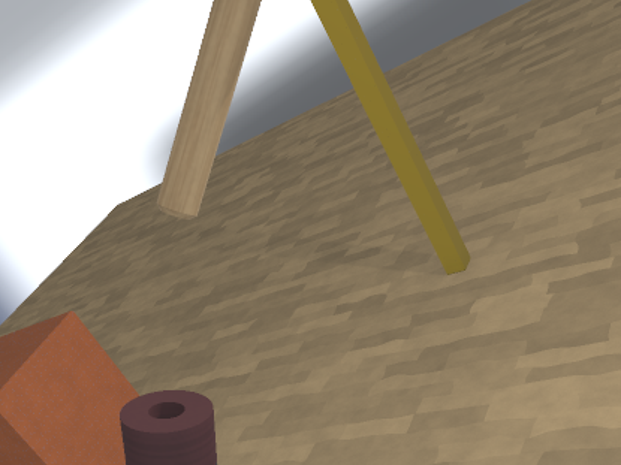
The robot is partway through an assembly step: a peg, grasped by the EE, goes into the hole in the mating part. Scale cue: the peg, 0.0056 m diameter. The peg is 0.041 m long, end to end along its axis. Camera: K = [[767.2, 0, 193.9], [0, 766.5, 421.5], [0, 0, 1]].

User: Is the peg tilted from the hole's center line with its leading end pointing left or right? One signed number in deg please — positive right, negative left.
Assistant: -22
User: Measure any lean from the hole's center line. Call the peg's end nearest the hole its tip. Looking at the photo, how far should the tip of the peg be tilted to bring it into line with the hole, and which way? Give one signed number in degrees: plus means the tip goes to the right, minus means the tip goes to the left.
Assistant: 22°
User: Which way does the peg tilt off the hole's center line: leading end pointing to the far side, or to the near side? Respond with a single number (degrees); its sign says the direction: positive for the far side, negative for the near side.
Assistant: -6
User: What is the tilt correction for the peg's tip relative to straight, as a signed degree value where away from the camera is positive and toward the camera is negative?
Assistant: +6°
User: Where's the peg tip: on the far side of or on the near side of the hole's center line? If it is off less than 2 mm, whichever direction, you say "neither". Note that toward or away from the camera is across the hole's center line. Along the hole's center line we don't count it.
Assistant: near side
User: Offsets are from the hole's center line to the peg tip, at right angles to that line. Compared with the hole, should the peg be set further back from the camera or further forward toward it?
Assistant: Further back
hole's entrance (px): (166, 410)
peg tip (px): (175, 214)
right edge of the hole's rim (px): (184, 408)
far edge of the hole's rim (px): (165, 402)
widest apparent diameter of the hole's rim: 37 px
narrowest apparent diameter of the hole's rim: 17 px
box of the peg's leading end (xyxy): [160, 209, 190, 219]
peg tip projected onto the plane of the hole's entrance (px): (192, 422)
